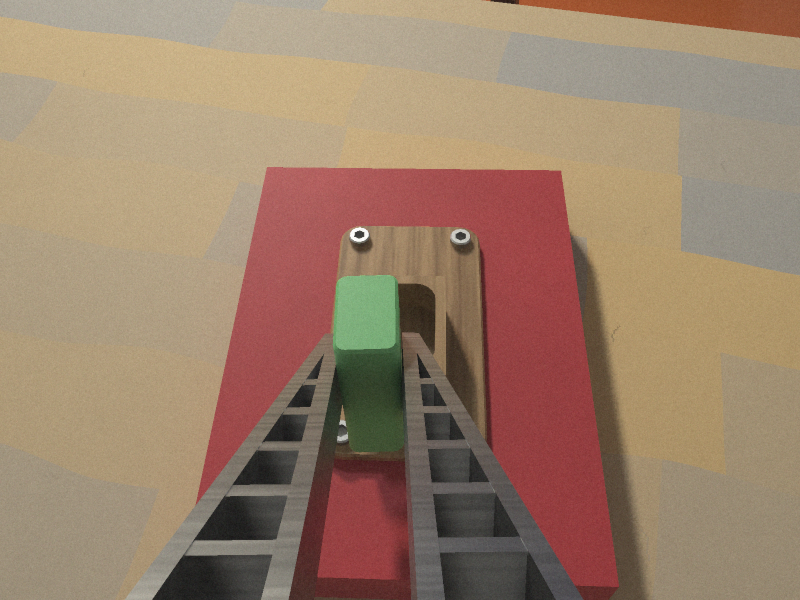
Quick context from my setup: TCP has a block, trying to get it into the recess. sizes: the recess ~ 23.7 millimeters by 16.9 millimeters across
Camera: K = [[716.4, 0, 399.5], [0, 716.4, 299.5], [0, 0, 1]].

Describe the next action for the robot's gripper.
Swing the block's rear end 4° toward the viewer, pivoting on its lower end. Turn it 3° clockwise, as seen from its rear end. Move the block 6 mm to the right and 25 mm away from the viewer. Then push it straight in.
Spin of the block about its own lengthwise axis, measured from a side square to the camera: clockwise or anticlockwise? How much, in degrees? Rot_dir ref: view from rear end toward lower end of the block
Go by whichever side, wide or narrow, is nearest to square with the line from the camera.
clockwise, 5°
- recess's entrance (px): [400, 322]
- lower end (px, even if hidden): [377, 415]
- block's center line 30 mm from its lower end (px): [368, 328]
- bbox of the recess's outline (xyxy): [361, 282, 435, 365]
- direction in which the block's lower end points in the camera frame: [0.03, 0.65, 0.76]
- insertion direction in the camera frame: [0.02, 0.59, 0.80]
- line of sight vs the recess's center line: 35°
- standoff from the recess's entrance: 2 mm
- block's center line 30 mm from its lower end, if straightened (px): [369, 338]
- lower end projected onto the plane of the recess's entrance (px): [377, 419]
